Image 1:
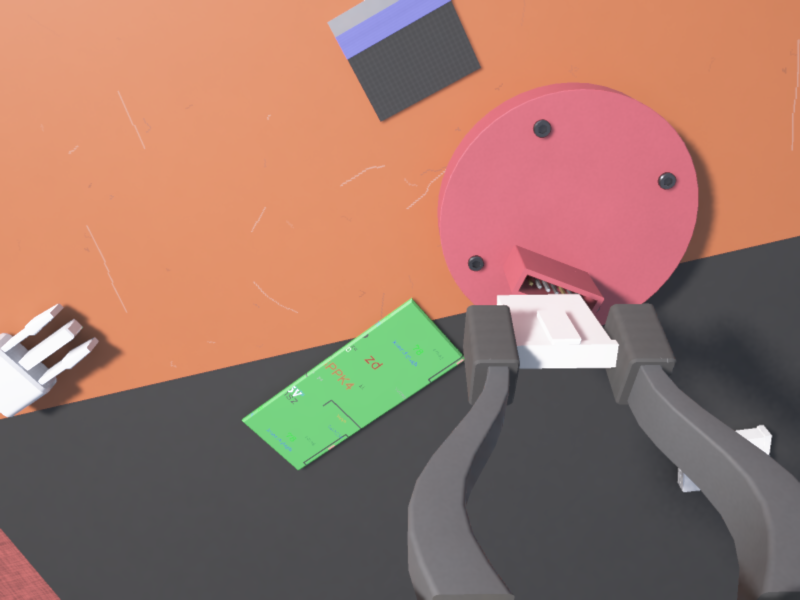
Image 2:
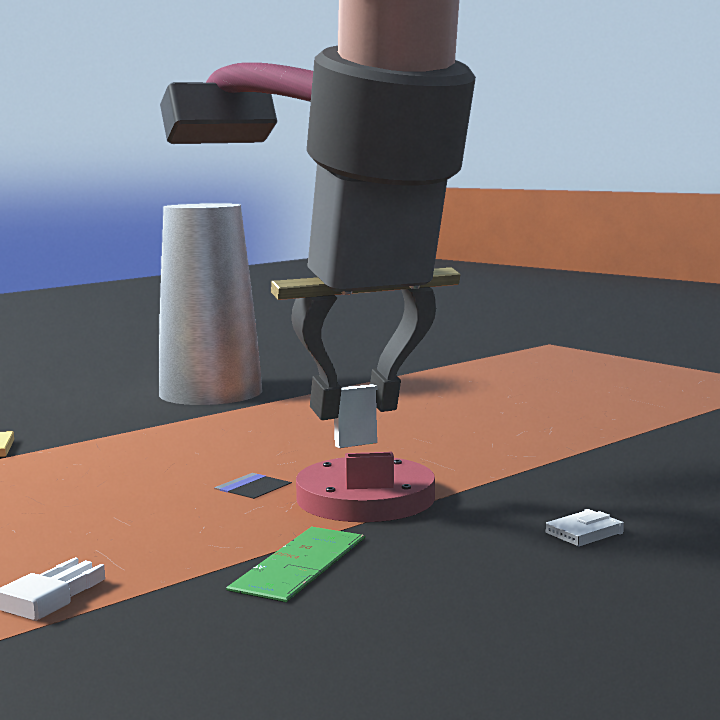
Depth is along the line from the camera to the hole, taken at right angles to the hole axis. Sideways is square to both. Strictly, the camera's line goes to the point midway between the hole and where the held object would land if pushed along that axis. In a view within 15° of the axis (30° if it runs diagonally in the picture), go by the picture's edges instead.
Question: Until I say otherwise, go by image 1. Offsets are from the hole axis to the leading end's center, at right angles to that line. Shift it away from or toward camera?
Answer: Away
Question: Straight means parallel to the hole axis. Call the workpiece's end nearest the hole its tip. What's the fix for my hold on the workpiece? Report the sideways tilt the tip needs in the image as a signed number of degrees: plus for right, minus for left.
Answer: 2°
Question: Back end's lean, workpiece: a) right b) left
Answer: a
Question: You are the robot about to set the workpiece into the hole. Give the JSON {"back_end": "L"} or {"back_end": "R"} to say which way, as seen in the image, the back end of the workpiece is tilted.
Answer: {"back_end": "R"}
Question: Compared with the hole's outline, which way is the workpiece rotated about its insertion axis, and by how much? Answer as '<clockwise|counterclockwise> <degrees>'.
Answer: counterclockwise 22
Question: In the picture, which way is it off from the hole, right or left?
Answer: left
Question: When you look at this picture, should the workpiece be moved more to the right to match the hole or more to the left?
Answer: right
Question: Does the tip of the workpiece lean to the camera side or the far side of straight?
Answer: It leans to the far side, by 3°.
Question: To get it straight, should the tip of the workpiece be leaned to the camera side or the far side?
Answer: Lean it 3° to the camera side.
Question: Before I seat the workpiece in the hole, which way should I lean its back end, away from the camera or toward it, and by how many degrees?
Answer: Away from the camera, by 3 degrees.
